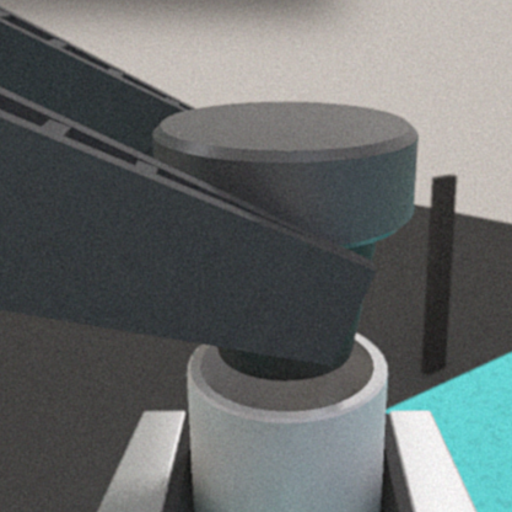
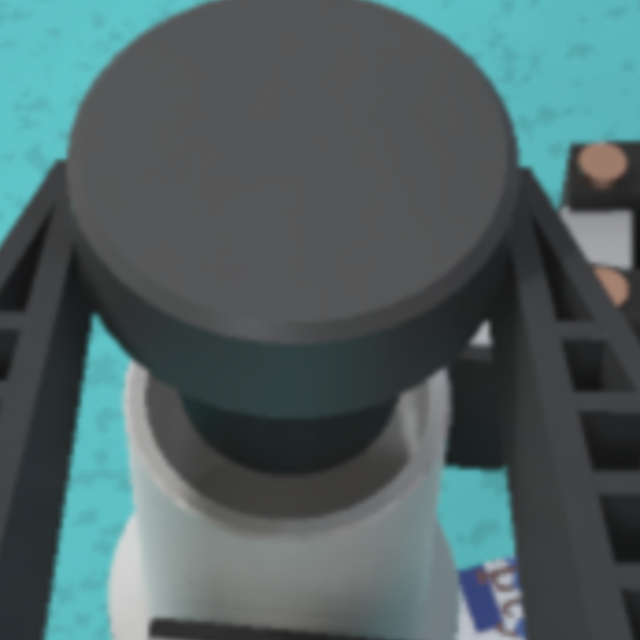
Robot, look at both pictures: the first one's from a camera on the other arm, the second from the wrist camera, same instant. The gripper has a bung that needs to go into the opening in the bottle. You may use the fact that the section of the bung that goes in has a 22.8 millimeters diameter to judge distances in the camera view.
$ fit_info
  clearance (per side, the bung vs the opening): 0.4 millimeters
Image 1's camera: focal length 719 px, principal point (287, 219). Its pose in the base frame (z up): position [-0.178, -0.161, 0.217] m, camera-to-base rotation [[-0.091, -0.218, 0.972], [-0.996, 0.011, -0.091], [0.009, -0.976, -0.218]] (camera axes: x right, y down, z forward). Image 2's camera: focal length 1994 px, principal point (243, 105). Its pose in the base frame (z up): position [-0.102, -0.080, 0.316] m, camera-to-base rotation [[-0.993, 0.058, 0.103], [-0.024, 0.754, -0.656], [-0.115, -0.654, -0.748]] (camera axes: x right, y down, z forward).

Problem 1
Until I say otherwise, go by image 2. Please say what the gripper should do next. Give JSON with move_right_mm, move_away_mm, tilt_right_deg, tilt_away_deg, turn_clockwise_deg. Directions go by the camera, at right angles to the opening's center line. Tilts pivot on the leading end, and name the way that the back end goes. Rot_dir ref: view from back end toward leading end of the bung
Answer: {"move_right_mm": -0.2, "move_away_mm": 0.3, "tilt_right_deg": 0, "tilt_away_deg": 0, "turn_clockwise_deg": 0}

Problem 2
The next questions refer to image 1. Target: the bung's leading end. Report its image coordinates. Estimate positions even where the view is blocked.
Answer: (285, 345)

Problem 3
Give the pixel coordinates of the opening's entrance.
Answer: (287, 362)

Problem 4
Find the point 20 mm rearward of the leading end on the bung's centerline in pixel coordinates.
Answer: (285, 203)

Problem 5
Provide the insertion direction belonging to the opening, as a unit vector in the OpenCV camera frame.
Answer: [0.00, 0.95, 0.32]

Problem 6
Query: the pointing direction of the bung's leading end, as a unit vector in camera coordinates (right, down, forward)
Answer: [0.00, 0.95, 0.32]

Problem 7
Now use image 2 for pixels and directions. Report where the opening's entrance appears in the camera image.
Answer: (287, 392)

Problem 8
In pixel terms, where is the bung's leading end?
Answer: (289, 378)

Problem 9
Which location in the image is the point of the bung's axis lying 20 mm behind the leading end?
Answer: (291, 231)

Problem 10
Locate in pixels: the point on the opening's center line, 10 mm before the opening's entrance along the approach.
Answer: (287, 324)

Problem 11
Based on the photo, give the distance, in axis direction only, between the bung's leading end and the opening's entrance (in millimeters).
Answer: 2.7

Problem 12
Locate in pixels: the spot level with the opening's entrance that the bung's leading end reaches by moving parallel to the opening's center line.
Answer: (289, 395)

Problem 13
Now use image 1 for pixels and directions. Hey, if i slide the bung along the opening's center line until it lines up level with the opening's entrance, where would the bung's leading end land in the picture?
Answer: (285, 362)
